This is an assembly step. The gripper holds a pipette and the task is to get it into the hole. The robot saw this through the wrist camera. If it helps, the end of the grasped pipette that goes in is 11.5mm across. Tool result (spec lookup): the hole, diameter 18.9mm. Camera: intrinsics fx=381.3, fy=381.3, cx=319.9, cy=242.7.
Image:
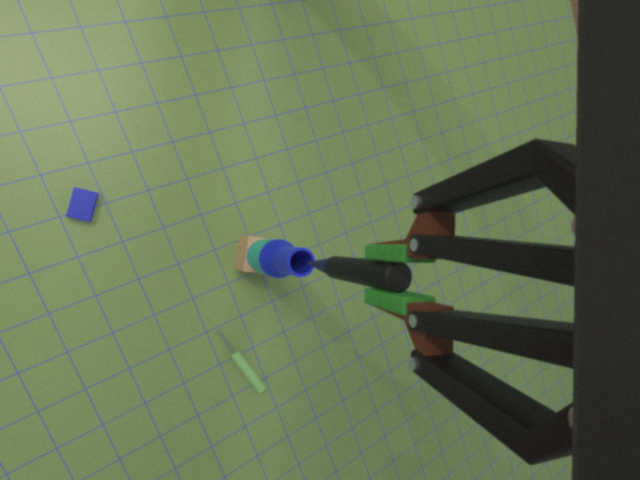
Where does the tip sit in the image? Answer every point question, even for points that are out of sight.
[309, 263]

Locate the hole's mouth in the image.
[301, 262]

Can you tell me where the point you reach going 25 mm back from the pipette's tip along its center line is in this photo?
[321, 265]

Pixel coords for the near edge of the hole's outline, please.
[290, 260]

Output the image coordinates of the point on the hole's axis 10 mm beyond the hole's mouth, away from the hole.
[305, 262]

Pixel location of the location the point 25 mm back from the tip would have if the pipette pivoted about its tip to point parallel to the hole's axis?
[321, 265]

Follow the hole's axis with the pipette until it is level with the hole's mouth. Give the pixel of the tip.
[295, 260]

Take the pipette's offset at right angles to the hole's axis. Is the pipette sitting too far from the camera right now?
No

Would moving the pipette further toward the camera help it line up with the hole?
No
